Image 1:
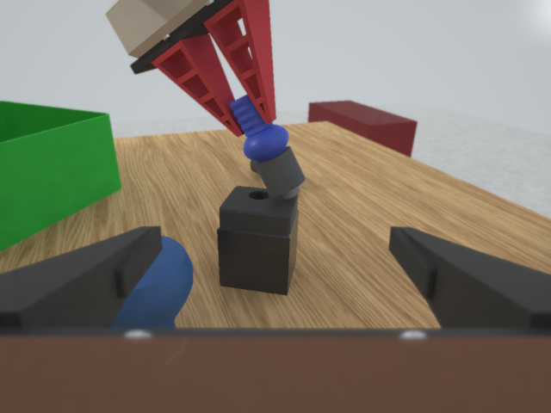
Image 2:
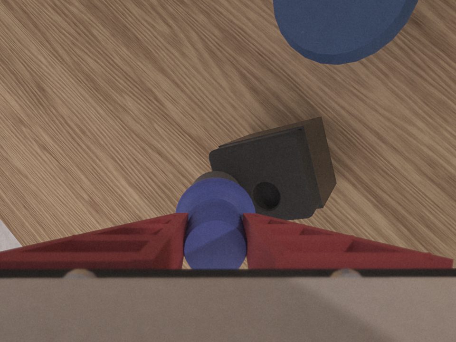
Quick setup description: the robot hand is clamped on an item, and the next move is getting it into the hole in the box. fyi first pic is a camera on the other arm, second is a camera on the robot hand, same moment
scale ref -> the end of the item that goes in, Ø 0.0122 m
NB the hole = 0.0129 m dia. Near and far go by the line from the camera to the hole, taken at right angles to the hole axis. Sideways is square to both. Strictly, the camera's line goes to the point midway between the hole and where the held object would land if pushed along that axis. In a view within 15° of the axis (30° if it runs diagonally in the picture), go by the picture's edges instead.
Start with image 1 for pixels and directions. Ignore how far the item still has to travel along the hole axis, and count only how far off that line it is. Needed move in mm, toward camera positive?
-9 mm
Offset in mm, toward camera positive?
9 mm
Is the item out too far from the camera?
No
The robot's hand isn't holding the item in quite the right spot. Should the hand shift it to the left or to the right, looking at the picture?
It should shift it to the left.
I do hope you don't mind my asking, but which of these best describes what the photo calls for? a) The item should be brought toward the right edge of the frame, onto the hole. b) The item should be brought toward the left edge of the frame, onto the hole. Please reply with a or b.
b
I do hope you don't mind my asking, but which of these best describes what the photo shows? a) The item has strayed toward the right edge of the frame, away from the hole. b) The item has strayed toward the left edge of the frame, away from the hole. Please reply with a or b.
a
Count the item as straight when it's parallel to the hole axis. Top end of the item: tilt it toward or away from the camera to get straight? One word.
toward
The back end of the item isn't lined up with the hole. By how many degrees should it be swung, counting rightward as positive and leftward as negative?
+28°
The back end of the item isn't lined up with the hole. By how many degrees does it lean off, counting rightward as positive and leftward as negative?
-28°
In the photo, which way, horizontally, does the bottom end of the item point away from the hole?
Right
